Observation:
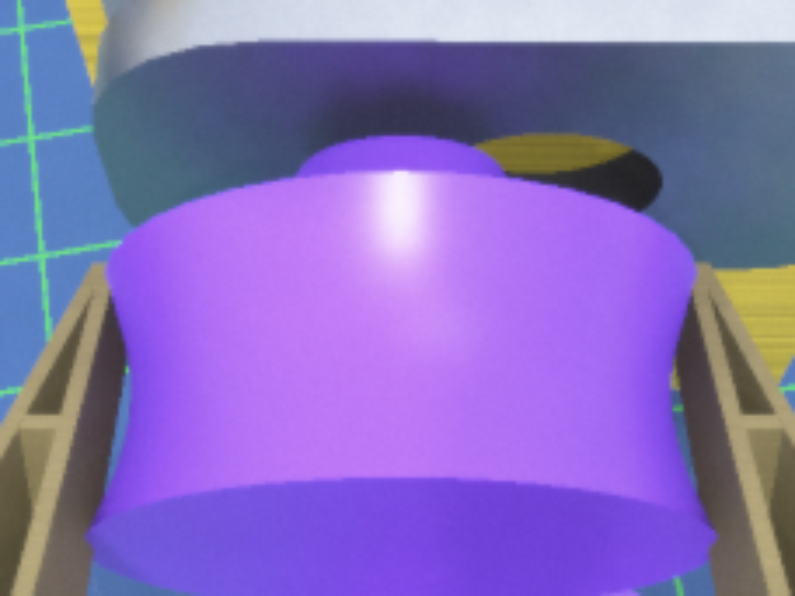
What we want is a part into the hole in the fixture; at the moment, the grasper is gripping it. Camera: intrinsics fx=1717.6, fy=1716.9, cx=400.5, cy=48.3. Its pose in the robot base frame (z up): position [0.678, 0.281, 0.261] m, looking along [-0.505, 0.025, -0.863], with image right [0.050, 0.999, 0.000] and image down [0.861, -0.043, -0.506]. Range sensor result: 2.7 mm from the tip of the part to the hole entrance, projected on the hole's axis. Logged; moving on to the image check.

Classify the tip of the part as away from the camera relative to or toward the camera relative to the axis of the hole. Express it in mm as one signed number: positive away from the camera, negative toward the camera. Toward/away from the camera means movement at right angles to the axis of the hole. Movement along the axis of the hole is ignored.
-8.2
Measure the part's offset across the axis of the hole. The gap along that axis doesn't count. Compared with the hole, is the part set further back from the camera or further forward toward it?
Further forward
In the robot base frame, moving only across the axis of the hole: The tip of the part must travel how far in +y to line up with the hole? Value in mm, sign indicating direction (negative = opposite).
+15.0
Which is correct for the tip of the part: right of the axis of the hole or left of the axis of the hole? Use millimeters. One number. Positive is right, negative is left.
-14.7
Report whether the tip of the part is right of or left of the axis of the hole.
left
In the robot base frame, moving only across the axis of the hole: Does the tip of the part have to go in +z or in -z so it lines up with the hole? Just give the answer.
-z
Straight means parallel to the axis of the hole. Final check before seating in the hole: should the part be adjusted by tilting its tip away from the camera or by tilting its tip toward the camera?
It should be adjusted by tilting its tip 2.6° away from the camera.
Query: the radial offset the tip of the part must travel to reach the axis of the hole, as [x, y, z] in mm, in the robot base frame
[0.8, 15.0, -7.5]
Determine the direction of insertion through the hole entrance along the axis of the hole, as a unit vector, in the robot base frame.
[-1.00, 0.05, 0.00]
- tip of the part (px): [400, 179]
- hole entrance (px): [543, 188]
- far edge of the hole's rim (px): [540, 236]
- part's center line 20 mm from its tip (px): [400, 371]
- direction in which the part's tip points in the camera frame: [0.00, -0.88, 0.47]
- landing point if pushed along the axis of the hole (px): [401, 155]
